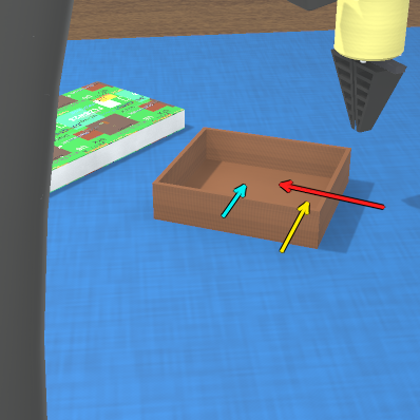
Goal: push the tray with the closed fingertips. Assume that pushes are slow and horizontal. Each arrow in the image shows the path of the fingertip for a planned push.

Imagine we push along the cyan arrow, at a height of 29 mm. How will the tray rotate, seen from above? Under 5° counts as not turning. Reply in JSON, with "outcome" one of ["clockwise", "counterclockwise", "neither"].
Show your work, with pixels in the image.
The push goes from (223, 215) to (244, 186).
In the image, it goes mostly up.
The center of mass is at (255, 188). Projected to the push's height, it's at (255, 171).
The push's line passes through the center of mass.
Pushing up, through the center of mass, slides it with almost no turn.
Answer: {"outcome": "neither"}
